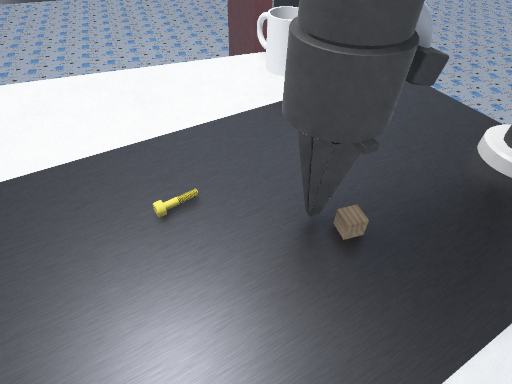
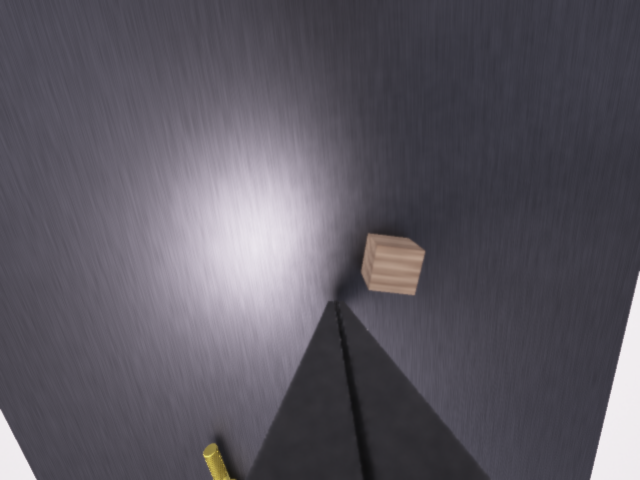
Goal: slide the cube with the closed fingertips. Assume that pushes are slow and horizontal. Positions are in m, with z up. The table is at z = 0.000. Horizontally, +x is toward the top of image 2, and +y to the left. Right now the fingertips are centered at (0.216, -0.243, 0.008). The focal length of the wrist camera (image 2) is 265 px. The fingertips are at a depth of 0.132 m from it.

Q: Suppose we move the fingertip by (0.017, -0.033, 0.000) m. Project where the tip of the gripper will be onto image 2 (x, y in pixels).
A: (404, 277)

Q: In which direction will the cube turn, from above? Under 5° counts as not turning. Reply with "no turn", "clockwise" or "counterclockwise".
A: counterclockwise

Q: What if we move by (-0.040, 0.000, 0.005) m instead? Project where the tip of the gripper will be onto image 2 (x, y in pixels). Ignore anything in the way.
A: (334, 384)
